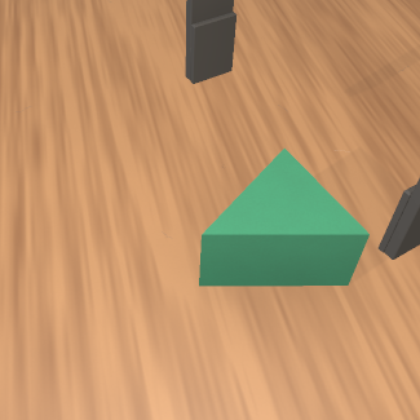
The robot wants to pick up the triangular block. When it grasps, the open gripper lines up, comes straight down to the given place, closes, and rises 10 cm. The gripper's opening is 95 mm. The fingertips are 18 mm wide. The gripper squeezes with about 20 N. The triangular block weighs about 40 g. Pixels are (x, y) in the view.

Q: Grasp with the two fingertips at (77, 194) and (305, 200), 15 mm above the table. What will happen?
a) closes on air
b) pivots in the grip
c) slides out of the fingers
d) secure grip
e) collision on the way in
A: e
